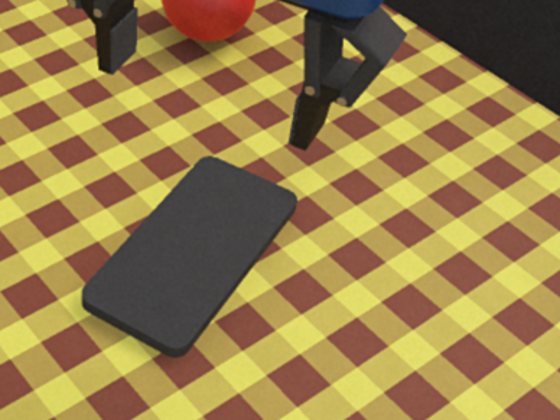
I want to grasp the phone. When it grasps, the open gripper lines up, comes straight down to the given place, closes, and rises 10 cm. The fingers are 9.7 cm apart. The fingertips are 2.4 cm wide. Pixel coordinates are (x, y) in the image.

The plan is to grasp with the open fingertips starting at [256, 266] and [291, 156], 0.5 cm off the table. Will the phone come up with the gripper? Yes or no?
No
